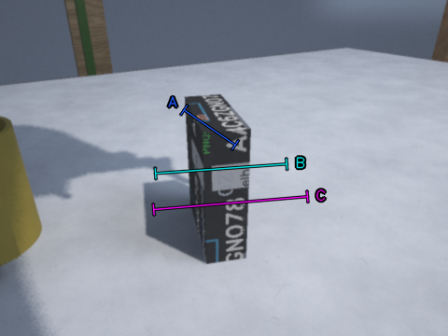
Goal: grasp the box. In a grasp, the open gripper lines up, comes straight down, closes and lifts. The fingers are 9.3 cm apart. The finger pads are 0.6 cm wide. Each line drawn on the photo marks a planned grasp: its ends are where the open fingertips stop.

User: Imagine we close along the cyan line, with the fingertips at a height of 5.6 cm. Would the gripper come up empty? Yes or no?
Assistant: No
